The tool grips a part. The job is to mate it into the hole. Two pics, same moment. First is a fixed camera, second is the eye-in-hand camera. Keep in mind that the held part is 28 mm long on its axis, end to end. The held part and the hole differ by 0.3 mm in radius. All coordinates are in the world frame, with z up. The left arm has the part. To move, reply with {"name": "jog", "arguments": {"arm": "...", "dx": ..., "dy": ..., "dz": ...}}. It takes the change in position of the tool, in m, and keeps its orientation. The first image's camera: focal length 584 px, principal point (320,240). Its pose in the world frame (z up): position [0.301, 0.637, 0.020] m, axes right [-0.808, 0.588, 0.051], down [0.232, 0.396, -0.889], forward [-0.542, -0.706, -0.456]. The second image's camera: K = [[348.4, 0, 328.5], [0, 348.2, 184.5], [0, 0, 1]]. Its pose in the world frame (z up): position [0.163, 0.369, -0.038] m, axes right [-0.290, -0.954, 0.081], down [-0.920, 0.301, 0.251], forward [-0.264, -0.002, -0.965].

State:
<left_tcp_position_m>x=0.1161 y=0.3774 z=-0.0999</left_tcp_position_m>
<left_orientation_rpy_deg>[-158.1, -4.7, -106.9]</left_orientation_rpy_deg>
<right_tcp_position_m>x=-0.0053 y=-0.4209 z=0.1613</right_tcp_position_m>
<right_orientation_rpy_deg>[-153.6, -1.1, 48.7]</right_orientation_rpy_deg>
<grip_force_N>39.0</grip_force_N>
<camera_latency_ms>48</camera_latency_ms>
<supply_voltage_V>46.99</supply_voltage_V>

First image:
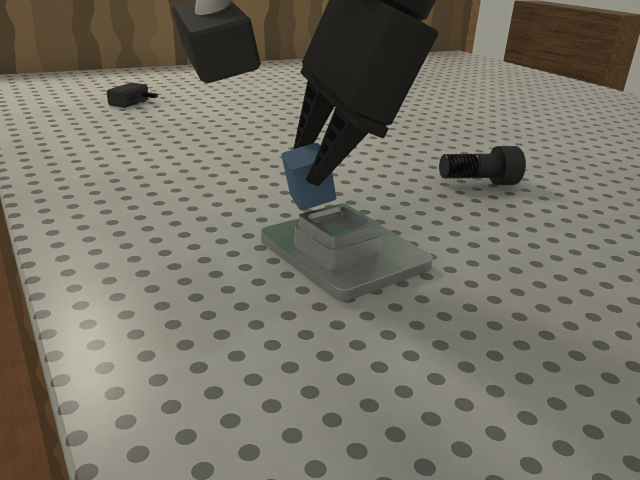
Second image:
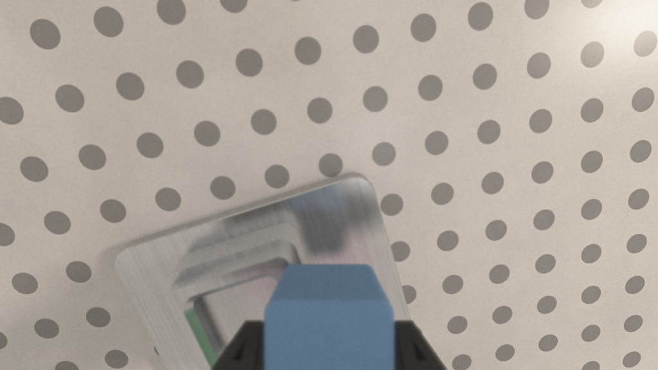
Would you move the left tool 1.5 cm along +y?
{"name": "jog", "arguments": {"arm": "left", "dx": 0.0000, "dy": 0.0150, "dz": 0.0000}}

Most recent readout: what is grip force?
39.0 N
